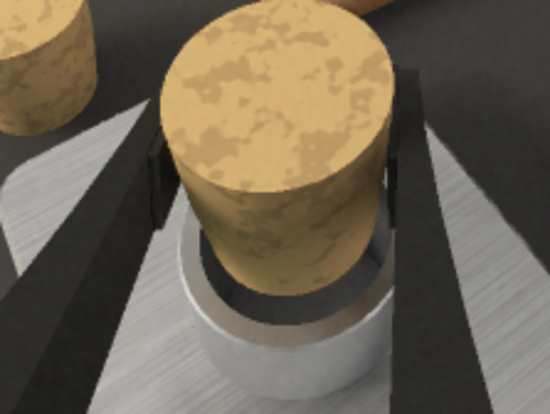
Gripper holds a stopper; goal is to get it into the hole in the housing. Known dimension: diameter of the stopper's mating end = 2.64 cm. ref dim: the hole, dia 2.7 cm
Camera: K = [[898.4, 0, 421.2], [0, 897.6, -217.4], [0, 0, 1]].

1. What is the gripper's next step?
It's lined up and straight, so guide it straight in.
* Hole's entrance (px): (297, 224)
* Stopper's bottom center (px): (294, 211)
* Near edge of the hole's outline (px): (310, 322)
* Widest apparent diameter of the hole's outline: 201 px
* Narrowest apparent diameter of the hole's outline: 178 px
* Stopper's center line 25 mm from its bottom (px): (279, 95)
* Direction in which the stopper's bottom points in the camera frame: [-0.01, 0.83, 0.55]
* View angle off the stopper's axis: 31.5°
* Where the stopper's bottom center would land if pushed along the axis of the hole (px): (296, 226)
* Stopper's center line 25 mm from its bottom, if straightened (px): (279, 95)
